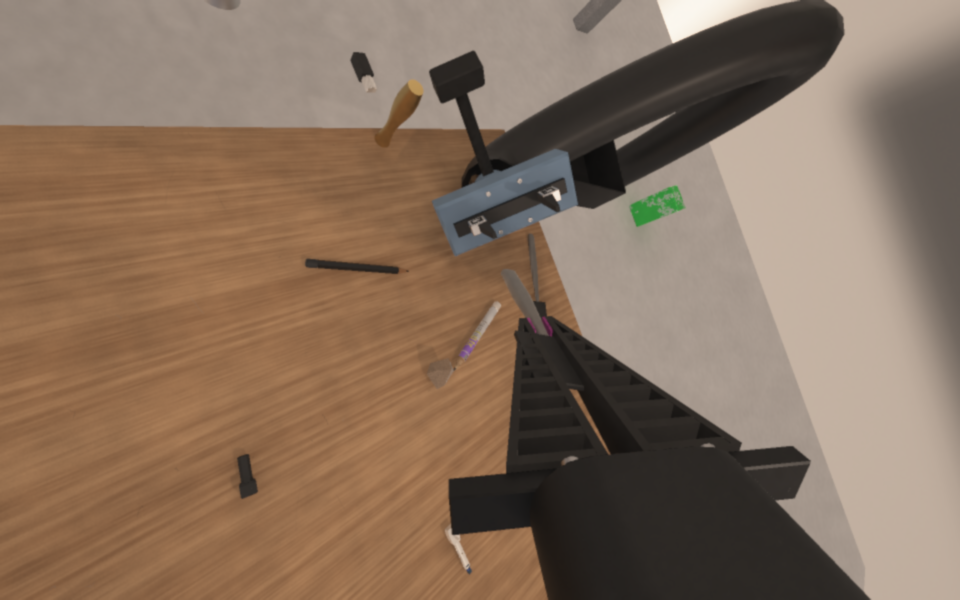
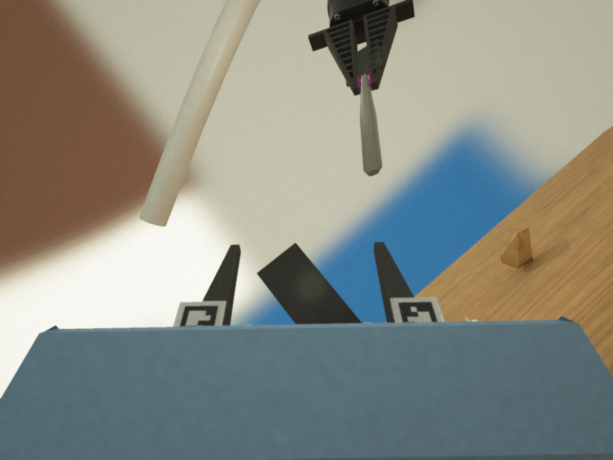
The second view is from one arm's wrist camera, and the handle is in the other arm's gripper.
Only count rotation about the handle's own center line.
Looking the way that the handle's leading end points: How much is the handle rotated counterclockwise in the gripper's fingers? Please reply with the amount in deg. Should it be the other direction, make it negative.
-14.8

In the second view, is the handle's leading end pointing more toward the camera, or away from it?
toward

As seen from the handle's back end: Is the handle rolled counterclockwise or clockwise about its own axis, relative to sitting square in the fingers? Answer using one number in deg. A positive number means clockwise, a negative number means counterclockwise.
14.8
